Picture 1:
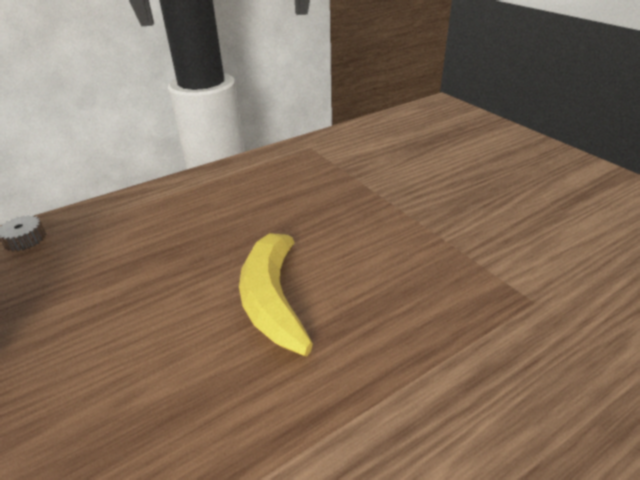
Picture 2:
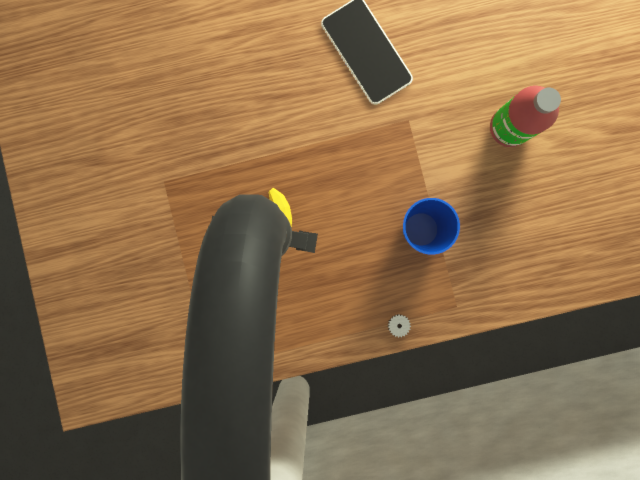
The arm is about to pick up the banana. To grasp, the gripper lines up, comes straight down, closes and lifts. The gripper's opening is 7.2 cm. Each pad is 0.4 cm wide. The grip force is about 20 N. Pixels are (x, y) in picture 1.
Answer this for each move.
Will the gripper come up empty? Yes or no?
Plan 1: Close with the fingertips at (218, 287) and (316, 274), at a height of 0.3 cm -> No
